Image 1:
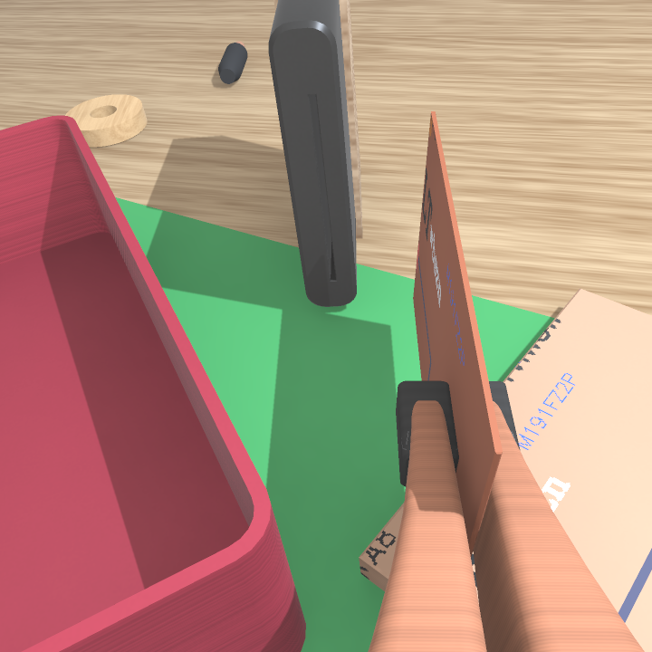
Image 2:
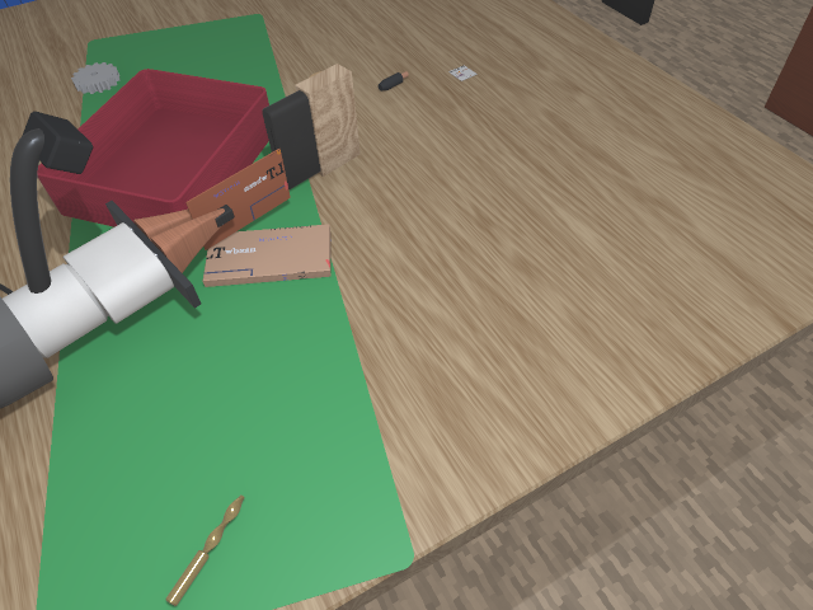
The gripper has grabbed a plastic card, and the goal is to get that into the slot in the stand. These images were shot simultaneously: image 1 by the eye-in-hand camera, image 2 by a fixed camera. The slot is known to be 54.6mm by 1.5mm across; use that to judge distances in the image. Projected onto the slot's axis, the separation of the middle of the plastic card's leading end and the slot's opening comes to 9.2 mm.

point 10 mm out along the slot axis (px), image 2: x=267, y=160
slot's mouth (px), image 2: x=276, y=155
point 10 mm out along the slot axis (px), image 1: x=322, y=221
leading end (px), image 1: x=422, y=215
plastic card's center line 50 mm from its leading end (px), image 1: x=444, y=372
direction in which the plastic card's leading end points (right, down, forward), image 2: [0.72, -0.57, 0.40]
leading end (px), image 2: x=285, y=173
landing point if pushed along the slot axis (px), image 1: x=419, y=195
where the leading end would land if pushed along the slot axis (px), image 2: x=294, y=168
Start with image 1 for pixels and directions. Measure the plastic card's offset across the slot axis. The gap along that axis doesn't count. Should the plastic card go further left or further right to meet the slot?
left
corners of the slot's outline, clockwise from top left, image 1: x=309, y=98, x=315, y=98, x=335, y=278, x=330, y=278
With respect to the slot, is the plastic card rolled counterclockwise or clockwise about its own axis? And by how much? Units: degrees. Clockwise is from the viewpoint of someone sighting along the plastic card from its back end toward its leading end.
clockwise, 4.1°
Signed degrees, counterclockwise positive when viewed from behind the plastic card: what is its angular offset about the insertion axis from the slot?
-4.1
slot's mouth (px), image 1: x=323, y=198
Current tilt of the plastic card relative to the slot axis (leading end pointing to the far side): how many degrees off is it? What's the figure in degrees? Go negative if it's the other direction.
-1.2
